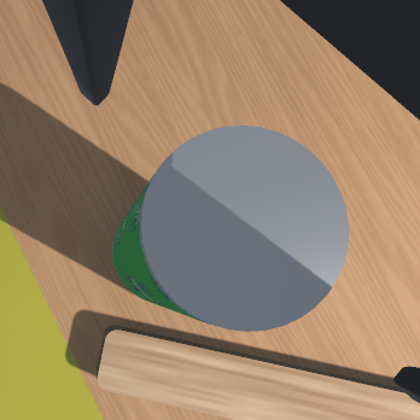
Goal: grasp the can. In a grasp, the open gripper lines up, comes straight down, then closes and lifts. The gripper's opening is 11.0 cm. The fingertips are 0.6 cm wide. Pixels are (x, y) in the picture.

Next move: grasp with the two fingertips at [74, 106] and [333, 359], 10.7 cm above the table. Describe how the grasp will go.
It's held firmly, and lifts cleanly.
